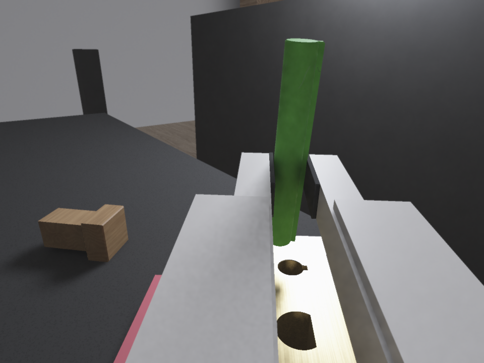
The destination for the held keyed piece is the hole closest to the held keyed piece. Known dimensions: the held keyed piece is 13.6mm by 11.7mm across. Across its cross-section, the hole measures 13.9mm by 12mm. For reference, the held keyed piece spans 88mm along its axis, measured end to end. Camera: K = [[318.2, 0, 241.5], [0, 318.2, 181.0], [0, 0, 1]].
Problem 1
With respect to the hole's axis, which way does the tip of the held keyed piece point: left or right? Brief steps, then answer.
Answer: Tip at [278, 239]
50 mm back along its center line: [289, 143]
If it were straight, that would be at [284, 137]
The difference has a component of 5.6 px right
At about 2.43 px/mm, that's 5.6 / 2.43 = 2.3 mm
Its upper end leans asin(2.3 / 50) = 3° that way, so its tip points left
=> left
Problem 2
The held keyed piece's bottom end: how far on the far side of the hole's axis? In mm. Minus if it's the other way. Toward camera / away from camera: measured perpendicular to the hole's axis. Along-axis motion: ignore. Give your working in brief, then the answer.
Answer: Tip at [278, 239], hole at [290, 267]
Gap along the axis ≈ 12.0 mm
Pushed straight in, it lands at [277, 259]
Its miss has a component of 5.9 px to the far side
Scale that way ≈ 1.23 px/mm
Offset = 5.9 / 1.23 = 4.8 mm
=> 4.8
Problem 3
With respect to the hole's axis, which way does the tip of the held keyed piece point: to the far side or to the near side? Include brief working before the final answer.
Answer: If it were straight, the held keyed piece would be seen about 58° from end-on
It's seen about 51° from end-on
Its upper end leans 58 - 51 = 7° to the near side, so its tip points to the far side
=> far side
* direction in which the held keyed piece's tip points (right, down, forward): [-0.03, 0.87, 0.50]
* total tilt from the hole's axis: 8°
